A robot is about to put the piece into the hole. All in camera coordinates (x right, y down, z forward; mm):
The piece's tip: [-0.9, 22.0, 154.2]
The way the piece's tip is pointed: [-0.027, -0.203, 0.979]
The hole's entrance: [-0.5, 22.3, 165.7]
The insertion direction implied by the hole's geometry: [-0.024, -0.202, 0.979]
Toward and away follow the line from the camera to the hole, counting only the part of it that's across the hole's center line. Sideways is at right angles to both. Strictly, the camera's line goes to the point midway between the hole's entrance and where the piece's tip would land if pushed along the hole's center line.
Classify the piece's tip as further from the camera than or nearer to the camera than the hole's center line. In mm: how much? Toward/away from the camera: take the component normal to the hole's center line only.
Nearer, 2.7 mm
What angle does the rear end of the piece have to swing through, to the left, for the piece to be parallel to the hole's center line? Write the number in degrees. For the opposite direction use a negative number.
0
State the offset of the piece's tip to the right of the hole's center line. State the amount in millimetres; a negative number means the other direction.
-0.5
